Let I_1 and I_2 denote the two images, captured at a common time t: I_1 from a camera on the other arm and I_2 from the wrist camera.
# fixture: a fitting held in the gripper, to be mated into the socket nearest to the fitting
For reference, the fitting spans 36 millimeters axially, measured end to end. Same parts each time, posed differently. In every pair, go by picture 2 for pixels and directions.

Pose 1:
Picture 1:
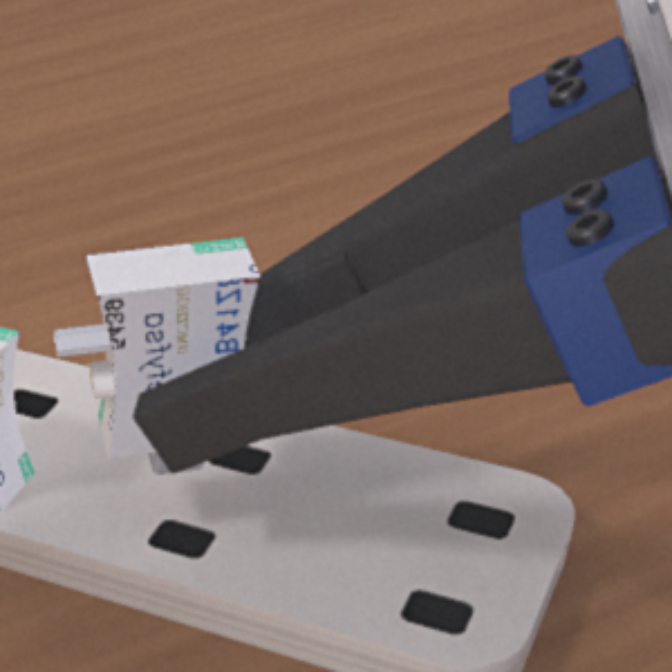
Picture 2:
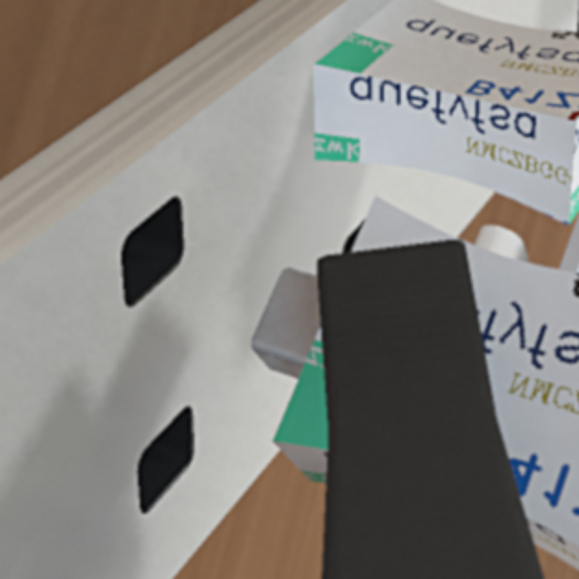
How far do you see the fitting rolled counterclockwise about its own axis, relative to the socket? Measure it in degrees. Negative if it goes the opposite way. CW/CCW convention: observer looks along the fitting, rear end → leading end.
35

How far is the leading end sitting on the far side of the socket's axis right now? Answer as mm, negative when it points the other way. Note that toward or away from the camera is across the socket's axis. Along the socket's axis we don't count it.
6.6

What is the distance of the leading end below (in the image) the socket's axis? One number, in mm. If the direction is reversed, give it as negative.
2.4
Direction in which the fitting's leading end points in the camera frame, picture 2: [-0.85, -0.20, 0.48]

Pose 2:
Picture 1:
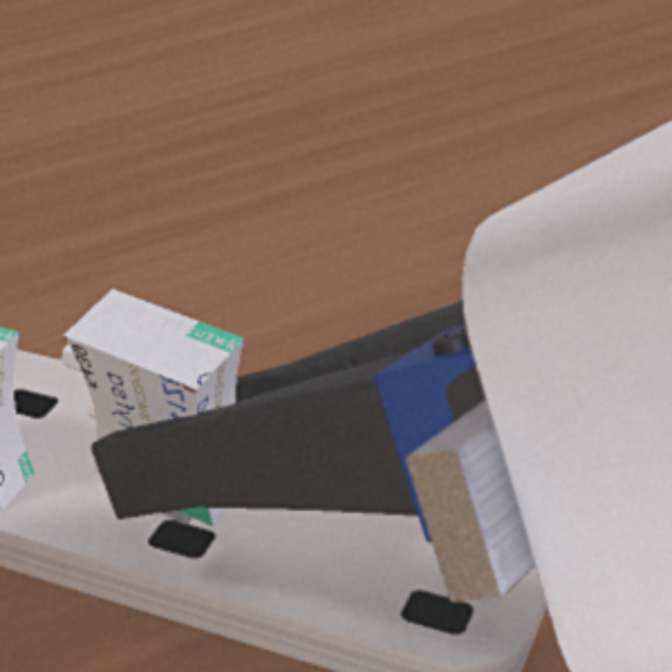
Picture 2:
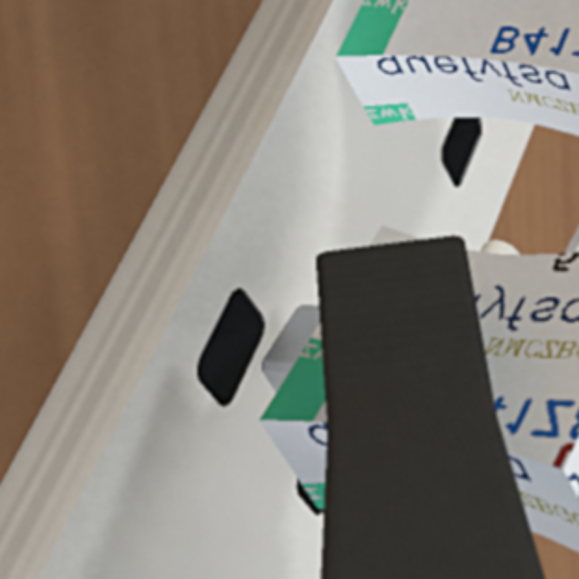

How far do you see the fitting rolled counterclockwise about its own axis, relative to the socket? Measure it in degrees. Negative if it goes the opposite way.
-11

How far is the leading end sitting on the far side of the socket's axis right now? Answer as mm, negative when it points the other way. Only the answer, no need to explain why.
1.9

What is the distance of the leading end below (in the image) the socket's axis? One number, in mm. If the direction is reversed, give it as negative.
-0.6
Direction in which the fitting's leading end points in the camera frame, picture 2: [-0.73, 0.04, 0.68]

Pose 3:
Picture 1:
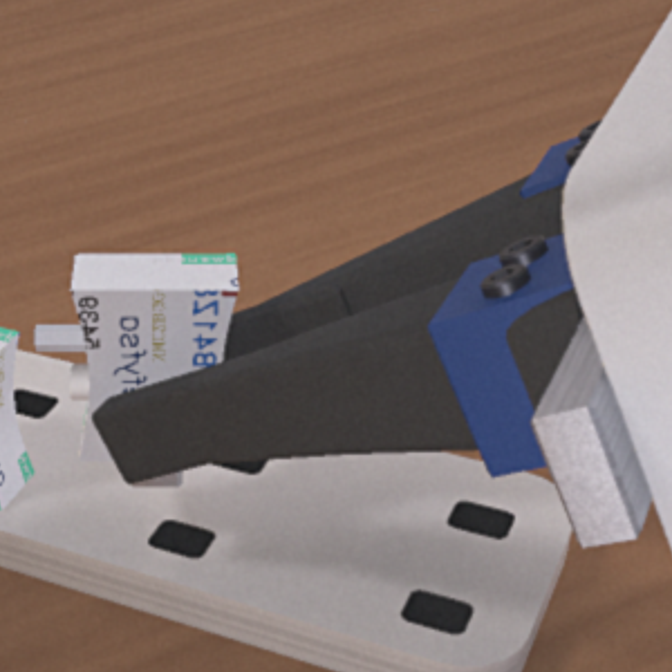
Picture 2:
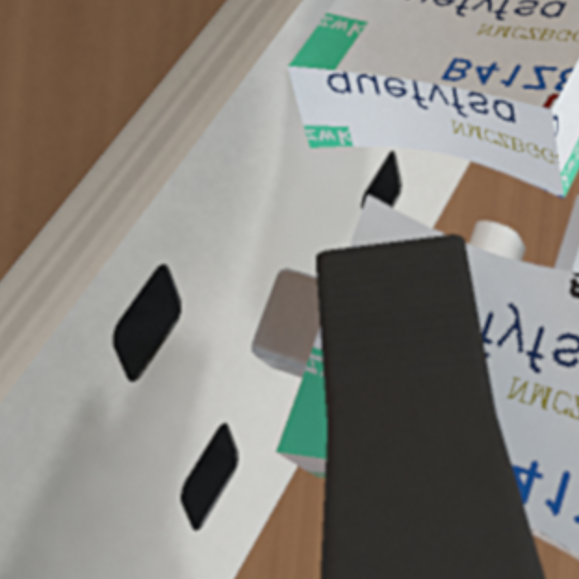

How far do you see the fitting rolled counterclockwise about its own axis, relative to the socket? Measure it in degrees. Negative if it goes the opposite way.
25

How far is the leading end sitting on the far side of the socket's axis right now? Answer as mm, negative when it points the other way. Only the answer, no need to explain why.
2.6

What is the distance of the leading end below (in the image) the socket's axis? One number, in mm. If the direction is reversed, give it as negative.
-3.7
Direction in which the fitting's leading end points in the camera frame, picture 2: [-0.86, -0.19, 0.48]
